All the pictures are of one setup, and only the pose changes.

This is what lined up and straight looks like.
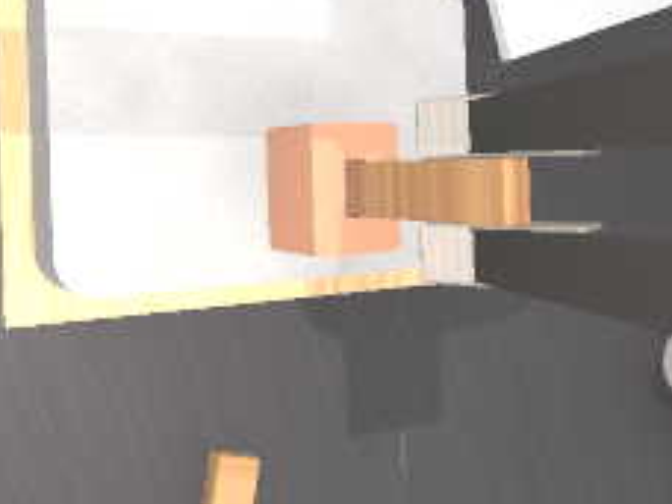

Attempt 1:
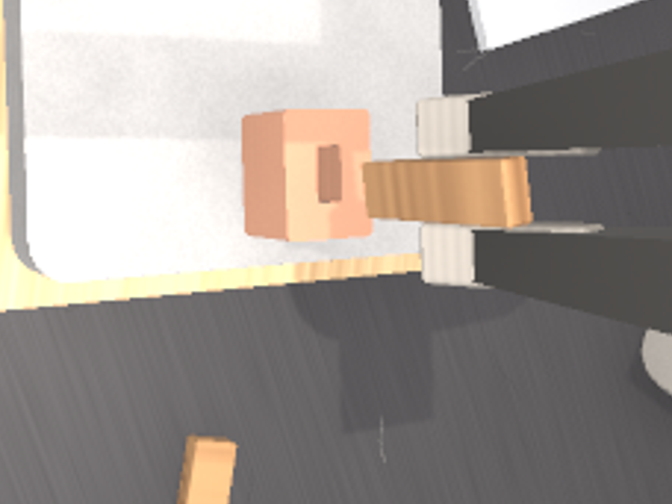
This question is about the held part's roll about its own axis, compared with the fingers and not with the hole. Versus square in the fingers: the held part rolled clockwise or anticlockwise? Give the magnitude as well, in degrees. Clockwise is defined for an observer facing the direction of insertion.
anticlockwise, 6°

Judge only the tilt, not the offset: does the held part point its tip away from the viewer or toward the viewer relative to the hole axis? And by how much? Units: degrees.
0°

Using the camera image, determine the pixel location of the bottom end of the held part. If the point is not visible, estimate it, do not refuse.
[373, 189]

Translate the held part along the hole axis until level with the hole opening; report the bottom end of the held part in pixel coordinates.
[346, 188]

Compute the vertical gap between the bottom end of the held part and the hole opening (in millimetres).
6.6 mm

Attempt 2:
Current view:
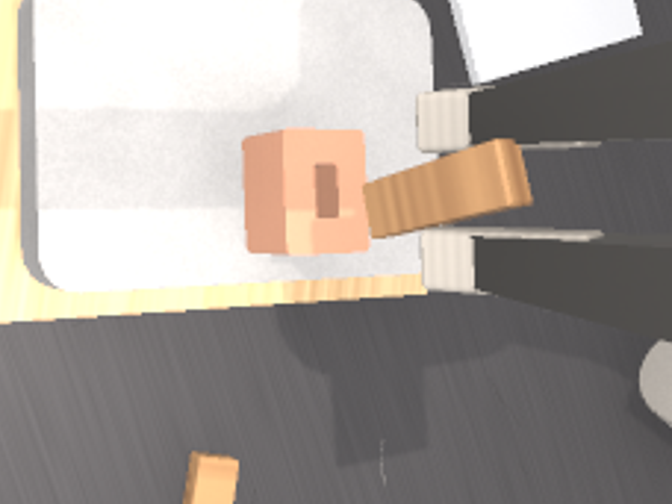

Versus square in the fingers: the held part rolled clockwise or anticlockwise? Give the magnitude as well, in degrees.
0°

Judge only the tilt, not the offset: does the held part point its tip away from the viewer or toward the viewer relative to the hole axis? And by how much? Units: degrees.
0°

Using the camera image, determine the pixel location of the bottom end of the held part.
[375, 211]

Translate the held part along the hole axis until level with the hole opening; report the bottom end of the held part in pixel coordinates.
[327, 212]

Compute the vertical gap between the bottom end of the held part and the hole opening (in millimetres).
12.2 mm

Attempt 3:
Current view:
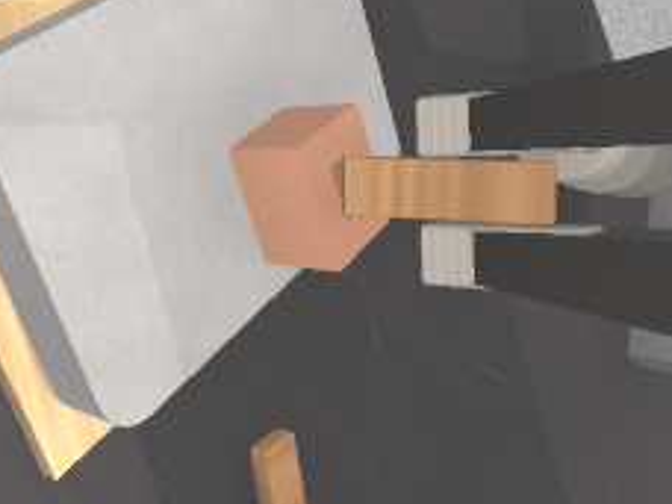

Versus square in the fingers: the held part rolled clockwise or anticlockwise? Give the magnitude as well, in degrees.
anticlockwise, 1°

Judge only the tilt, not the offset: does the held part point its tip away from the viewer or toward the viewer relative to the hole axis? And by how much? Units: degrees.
toward, 26°

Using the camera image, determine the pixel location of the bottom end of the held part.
[343, 184]

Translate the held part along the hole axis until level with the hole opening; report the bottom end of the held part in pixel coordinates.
[335, 184]

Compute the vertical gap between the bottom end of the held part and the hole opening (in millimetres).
1.4 mm

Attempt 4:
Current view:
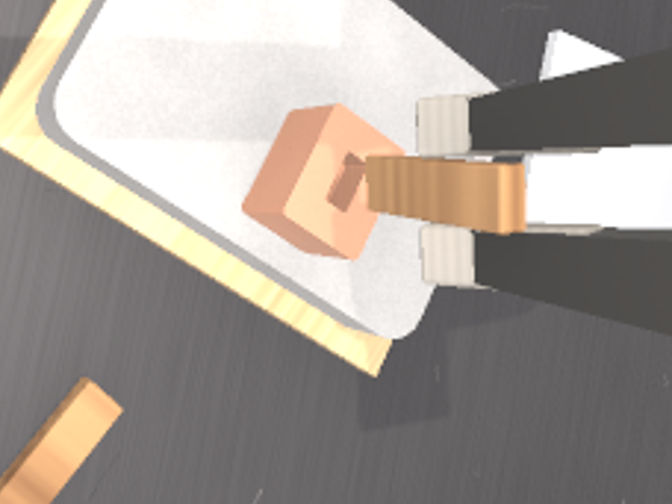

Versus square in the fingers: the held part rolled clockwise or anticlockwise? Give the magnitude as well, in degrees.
anticlockwise, 2°

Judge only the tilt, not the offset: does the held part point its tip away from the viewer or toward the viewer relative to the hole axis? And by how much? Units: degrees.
away, 2°

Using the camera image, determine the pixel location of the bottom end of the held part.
[375, 182]

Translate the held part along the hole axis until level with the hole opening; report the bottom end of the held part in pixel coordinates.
[347, 181]

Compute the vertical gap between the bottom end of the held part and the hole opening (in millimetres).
7.0 mm

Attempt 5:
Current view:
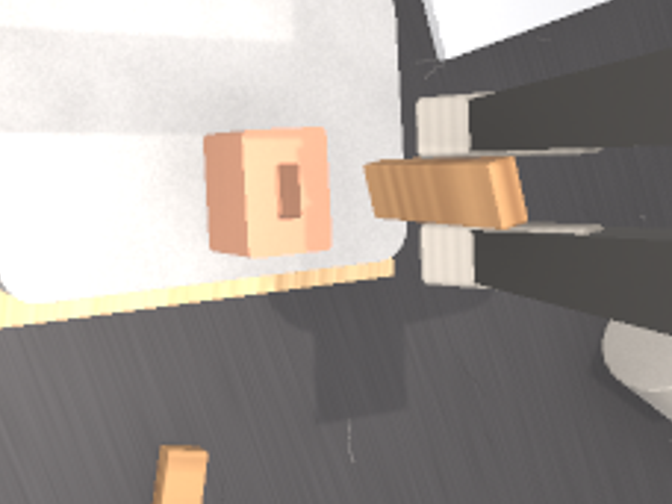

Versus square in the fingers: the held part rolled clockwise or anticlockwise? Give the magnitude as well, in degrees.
anticlockwise, 13°

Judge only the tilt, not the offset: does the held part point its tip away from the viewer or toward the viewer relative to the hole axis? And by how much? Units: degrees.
away, 6°

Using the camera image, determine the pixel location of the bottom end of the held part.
[378, 188]

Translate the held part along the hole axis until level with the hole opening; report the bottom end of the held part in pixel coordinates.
[326, 187]

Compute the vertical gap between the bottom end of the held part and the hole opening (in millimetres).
12.9 mm
